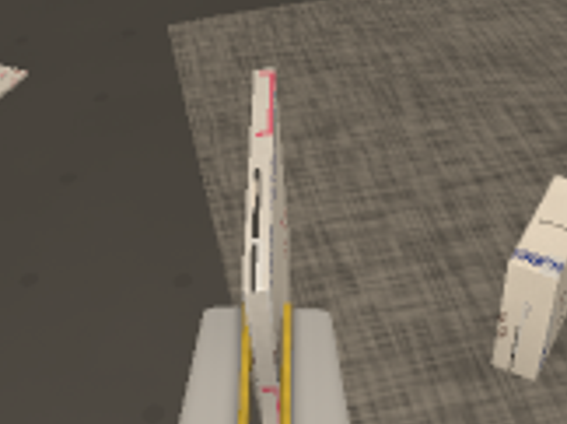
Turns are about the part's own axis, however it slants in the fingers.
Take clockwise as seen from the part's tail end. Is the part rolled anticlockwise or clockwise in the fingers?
Anticlockwise

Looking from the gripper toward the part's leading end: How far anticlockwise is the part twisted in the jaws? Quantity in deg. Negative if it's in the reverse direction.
5.4

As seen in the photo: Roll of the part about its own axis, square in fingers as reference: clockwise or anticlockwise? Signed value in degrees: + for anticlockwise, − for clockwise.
5.4

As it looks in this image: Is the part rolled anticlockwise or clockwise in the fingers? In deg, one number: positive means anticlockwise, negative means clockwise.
5.4
